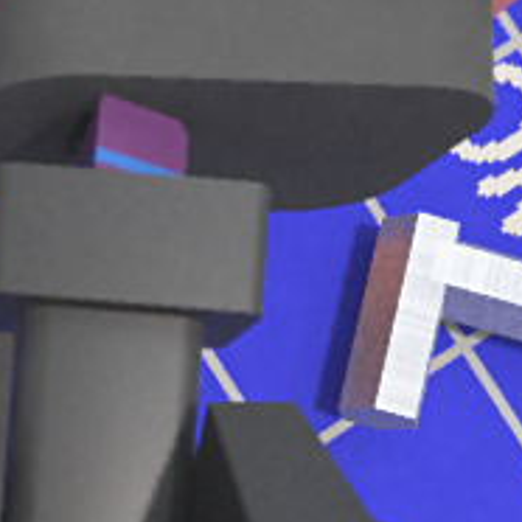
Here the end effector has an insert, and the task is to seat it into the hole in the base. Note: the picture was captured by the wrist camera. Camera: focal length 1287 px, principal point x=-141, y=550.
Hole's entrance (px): x=103, y=137
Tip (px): x=123, y=116
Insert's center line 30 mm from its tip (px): x=96, y=490
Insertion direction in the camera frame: [0.00, -1.00, 0.06]
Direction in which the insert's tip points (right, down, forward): [0.08, -0.99, 0.07]

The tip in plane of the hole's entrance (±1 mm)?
Yes
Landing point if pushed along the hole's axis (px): x=123, y=112
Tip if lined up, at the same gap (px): x=103, y=141

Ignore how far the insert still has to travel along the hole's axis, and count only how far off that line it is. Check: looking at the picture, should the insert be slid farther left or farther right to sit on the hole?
Farther left

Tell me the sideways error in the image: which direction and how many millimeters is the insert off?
Right, 2 mm

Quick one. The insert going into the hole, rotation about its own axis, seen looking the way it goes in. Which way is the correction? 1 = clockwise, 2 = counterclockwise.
1

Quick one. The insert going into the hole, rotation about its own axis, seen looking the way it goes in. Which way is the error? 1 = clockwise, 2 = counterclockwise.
2

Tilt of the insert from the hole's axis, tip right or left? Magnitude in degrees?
Right, 4.6 deg

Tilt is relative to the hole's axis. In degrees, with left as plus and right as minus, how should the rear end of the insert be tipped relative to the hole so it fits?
-4.6°

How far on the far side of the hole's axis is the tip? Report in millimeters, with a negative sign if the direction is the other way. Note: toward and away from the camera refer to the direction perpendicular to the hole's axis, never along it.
-5

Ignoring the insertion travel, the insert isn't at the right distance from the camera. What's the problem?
It's too close to the camera.

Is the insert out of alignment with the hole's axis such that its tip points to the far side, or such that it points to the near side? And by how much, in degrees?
Far side, 1.3 deg
